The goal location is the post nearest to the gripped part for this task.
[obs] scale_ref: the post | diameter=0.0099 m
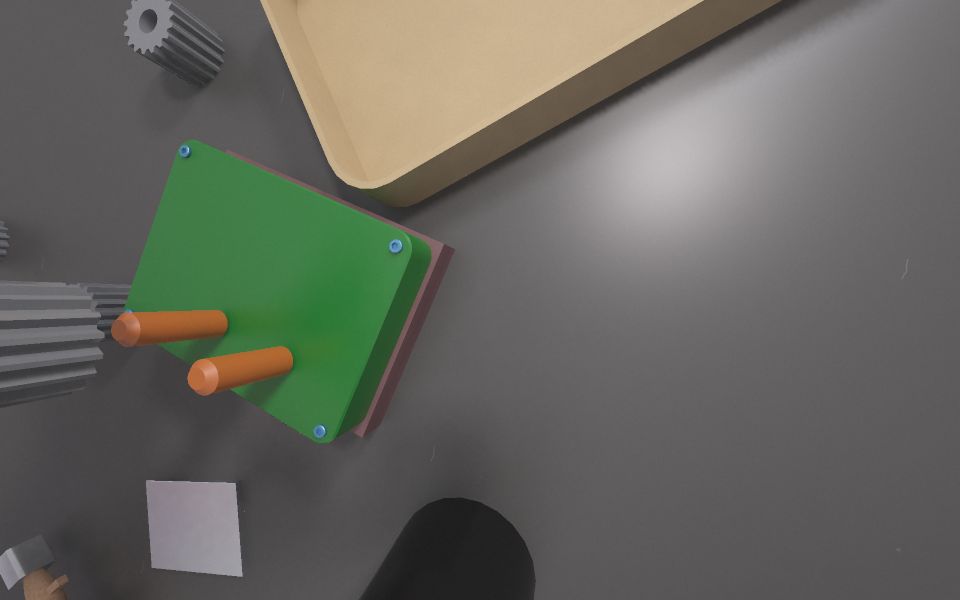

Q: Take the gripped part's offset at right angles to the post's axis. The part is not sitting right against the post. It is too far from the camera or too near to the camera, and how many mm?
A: Too near to the camera, by 1 mm.
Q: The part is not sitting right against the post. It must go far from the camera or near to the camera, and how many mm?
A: Far from the camera, by 1 mm.
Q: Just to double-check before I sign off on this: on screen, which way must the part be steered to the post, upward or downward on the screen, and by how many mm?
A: Upward, 1 mm
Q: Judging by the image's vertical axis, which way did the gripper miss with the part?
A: Down
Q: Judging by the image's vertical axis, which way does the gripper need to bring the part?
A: Up
